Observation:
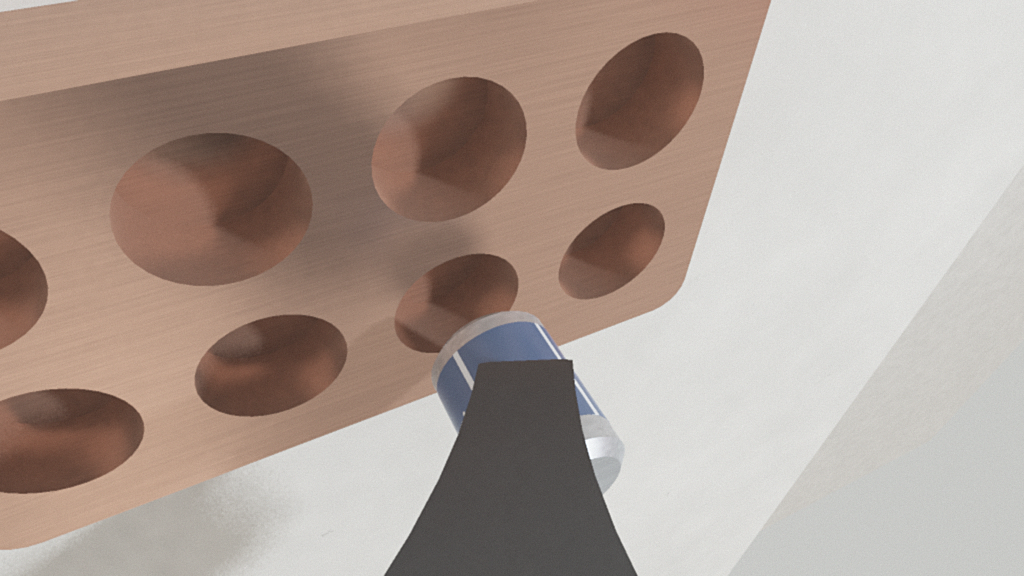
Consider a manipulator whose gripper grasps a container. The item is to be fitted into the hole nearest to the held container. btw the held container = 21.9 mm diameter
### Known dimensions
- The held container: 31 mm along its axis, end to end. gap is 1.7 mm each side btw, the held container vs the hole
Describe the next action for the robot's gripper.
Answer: It's lined up and straight, so slide it straight in.
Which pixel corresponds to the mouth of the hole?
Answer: (458, 305)
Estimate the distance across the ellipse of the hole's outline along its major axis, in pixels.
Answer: 135 px
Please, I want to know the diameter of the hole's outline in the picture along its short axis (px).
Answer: 84 px
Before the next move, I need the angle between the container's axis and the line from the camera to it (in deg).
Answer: 56°
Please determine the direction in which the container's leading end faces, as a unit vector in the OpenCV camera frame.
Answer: [-0.44, -0.66, 0.61]
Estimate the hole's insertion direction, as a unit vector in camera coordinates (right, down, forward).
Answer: [-0.44, -0.66, 0.61]
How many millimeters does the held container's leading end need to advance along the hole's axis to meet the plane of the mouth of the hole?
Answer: 11.4 mm
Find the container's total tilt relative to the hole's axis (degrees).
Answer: 0°
